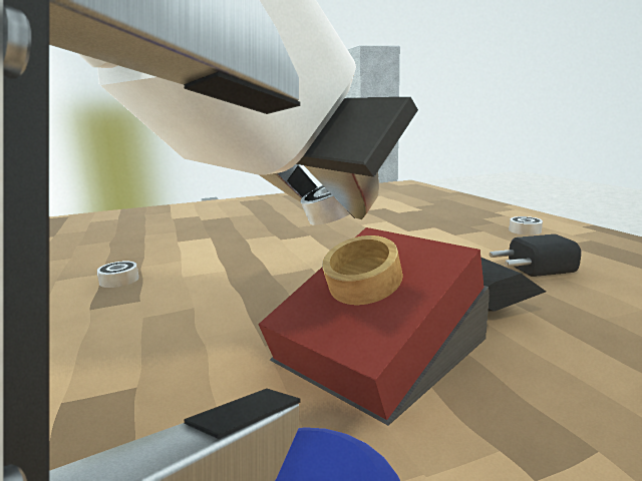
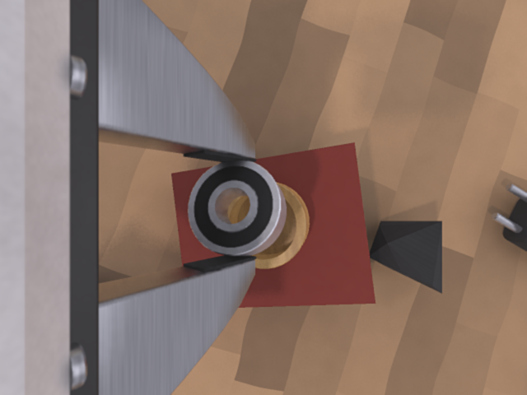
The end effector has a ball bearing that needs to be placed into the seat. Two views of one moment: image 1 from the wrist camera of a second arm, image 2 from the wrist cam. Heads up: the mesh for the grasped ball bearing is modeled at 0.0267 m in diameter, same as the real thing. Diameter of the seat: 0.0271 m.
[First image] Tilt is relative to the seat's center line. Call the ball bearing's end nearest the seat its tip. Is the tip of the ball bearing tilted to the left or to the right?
The tip is tilted to the right.
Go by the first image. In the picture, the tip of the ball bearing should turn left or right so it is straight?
left
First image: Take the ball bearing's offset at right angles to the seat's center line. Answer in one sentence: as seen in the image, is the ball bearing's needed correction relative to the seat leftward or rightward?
Its needed correction is rightward.
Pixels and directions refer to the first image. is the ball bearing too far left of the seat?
yes
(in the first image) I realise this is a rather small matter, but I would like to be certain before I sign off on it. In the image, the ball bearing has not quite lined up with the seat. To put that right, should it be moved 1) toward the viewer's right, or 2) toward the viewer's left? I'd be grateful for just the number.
1
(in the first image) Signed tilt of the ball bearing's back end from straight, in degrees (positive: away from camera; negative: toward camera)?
+10.9°
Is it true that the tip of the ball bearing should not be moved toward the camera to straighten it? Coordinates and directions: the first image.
Yes
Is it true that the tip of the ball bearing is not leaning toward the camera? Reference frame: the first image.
No
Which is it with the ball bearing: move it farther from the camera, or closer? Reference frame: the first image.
Move it closer to the camera, 5 mm.
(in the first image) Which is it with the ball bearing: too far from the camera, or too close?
Too far from the camera, 5 mm.
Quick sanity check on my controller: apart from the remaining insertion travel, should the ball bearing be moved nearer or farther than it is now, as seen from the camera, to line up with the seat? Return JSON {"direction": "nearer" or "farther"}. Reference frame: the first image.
{"direction": "nearer"}
